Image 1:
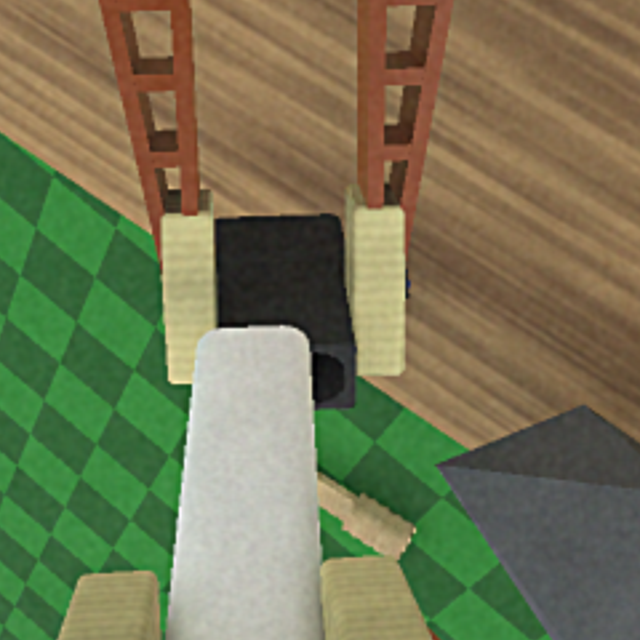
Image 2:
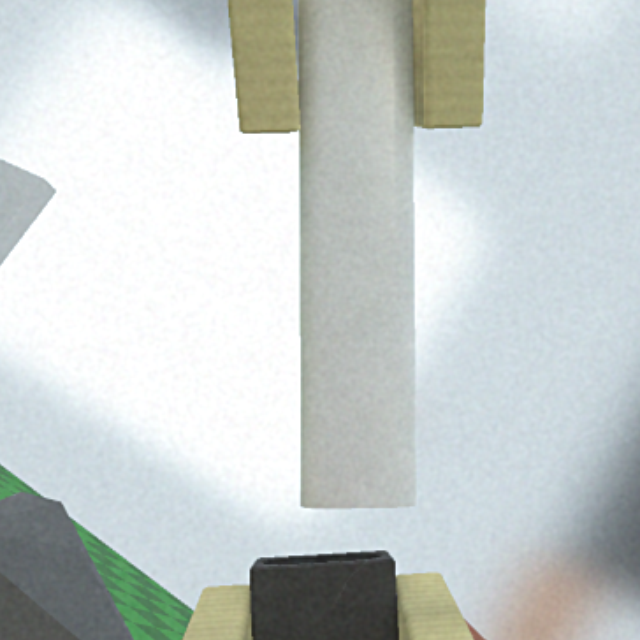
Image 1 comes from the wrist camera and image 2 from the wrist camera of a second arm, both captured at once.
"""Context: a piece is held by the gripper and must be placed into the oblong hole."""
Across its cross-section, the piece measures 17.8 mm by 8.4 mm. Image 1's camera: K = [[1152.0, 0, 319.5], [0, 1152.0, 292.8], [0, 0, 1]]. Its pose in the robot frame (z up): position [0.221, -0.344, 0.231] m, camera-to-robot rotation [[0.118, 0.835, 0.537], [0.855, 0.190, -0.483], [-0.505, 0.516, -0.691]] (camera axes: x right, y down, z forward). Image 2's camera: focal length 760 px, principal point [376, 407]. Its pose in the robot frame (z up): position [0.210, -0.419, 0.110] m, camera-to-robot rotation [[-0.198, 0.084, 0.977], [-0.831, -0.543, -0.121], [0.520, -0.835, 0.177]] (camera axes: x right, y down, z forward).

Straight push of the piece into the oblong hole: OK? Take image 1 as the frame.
Not yet. Swing the piece's back end 2.2° to the right and 3.4° away from the viewer, pivoting on its tip. Shift the piece 5 mm to the right and 13 mm away from the viewer. Then guide it straight in.
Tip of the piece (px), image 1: [253, 350]
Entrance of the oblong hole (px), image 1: [288, 380]
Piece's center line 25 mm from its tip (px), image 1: [250, 445]
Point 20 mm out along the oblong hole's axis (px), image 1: [295, 456]
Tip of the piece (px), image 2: [358, 505]
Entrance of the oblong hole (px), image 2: [322, 558]
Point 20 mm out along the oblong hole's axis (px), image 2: [317, 439]
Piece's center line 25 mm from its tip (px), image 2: [357, 341]
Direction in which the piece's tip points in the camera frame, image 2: [0.01, 1.00, -0.02]
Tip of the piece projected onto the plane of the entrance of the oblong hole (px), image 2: [361, 566]
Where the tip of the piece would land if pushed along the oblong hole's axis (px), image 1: [251, 318]
